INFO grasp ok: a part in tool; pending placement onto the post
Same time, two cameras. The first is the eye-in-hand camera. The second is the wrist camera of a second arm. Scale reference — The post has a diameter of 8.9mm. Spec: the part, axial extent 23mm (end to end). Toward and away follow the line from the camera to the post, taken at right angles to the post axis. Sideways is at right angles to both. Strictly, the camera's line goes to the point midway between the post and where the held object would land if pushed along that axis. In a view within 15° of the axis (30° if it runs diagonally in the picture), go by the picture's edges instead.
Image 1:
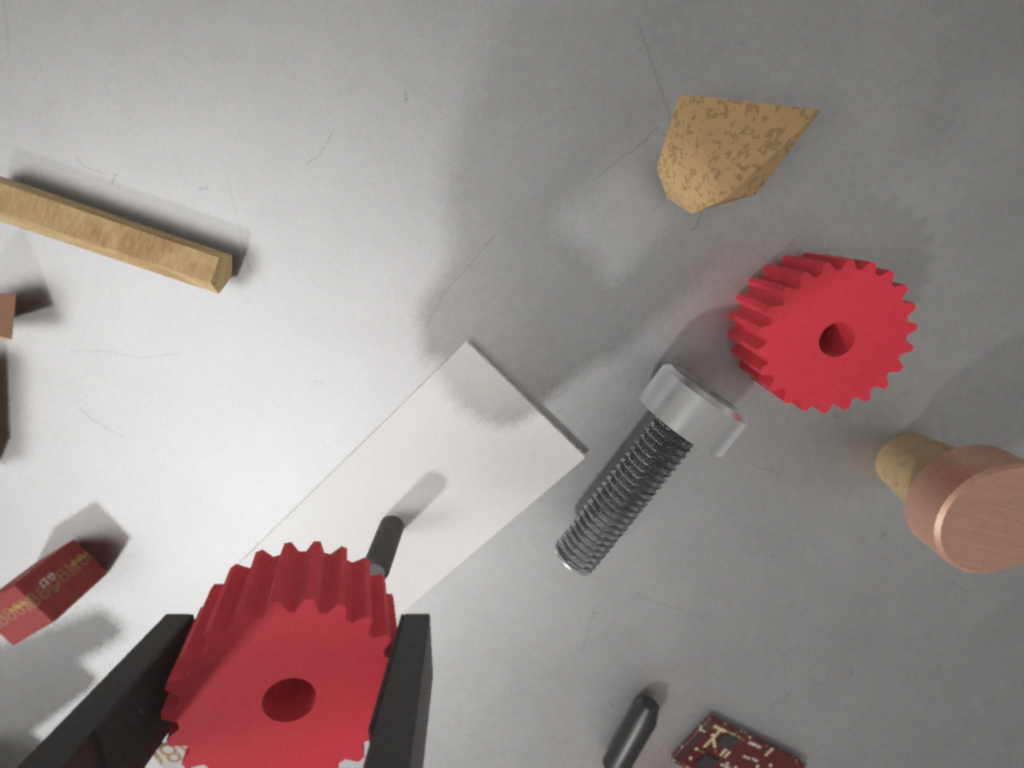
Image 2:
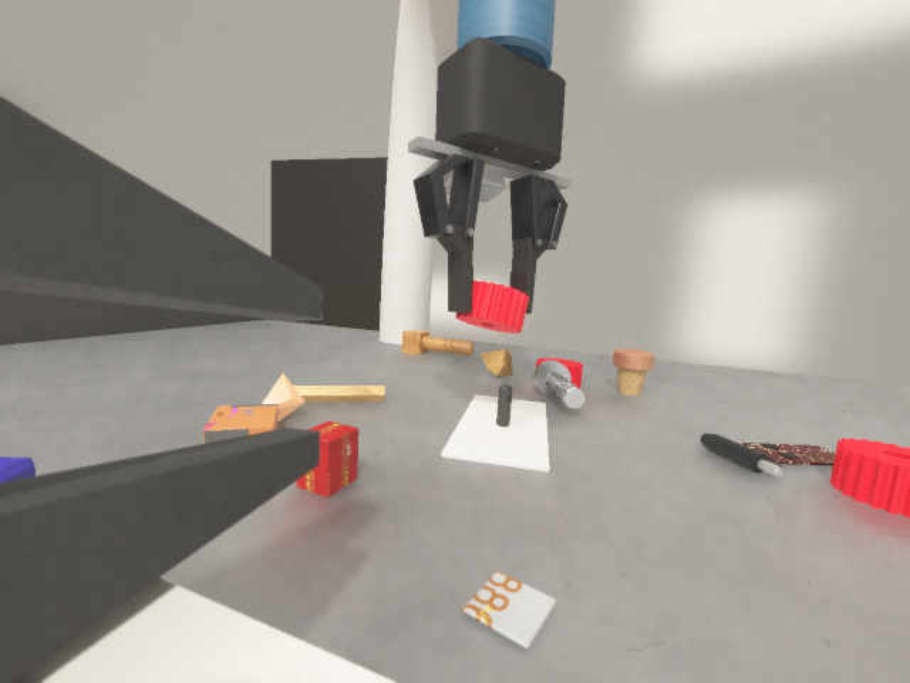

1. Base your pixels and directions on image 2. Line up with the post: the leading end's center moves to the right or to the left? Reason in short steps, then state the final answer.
Leading end at (487, 324), post at (506, 385)
Gap along the axis ≈ 38.2 mm
Pushed straight on, it lands at (483, 381)
Its miss has a component of 22.5 px to the left
Scale that way ≈ 1.52 px/mm
Offset = 22.5 / 1.52 = 14.8 mm
Final answer: right
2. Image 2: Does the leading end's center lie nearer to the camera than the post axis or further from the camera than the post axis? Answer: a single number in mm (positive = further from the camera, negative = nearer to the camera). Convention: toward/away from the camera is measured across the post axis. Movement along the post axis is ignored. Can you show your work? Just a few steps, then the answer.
Image 2: leading end at (487, 324), post at (506, 385)
Image 1: leading end at (300, 626), post at (374, 572)
Let g be the gap along the axis, d the offset away from image 2's camera, and s the offset to the right in image 2
s ≈ -14.8 mm
In image 2 it looks 38.4 mm out along the axis: 0.97 g + 0.24 d + 0.01 s = 38.4
In image 1 it looks 16.2 mm out along the axis: 0.64 g - 0.73 d + 0.26 s = 16.2
Solving: g = 38.2 mm, d = 6.1 mm
Final answer: 6.1
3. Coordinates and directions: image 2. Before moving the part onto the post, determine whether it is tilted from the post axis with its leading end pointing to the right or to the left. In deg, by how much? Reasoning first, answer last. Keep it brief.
Leading end at (487, 324)
20 mm back along its center line: (494, 295)
If it were straight, that would be at (490, 294)
The difference has a component of 4.5 px to the right
At about 1.53 px/mm, that's 4.5 / 1.53 = 2.9 mm
Its rear end leans asin(2.9 / 20) = 8° that way, so its leading end points to the left
Final answer: 8° left
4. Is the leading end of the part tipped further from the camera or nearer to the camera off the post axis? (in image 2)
nearer
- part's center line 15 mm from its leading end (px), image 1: (293, 671)
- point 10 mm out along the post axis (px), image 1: (366, 594)
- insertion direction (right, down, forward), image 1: [0.00, -0.32, 0.95]
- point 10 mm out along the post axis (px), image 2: (507, 370)
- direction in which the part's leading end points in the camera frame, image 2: [-0.23, 0.97, -0.09]
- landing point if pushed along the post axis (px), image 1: (347, 533)
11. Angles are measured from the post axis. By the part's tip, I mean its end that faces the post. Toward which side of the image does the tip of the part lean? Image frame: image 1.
Left
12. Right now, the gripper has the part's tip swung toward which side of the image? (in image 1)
Left
